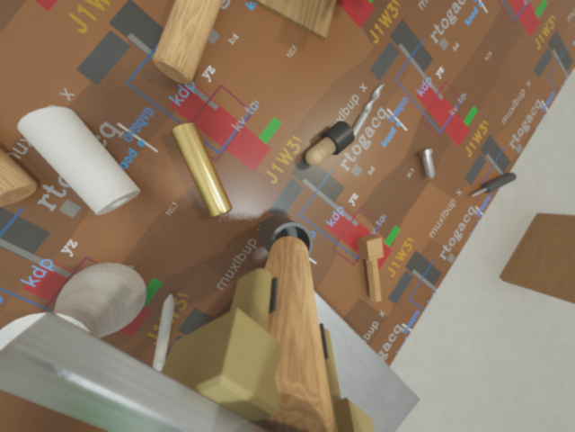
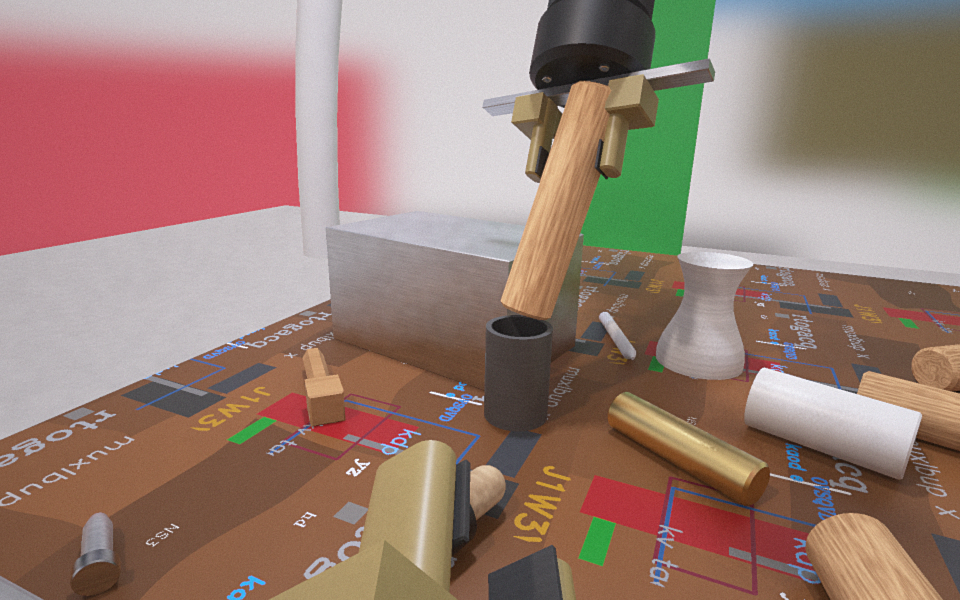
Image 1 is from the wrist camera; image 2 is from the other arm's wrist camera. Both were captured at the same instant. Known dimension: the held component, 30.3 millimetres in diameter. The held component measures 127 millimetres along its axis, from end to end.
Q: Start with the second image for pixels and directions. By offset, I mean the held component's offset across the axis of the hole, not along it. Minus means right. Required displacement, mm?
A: 3 mm
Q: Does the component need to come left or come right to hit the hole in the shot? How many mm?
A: Left, 3 mm
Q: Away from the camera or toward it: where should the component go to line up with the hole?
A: Toward it
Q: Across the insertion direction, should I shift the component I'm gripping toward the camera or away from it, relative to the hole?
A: I should shift it toward the camera.
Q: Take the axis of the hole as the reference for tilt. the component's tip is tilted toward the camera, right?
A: yes
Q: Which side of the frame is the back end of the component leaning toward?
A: Right
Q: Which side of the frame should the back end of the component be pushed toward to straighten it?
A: Left
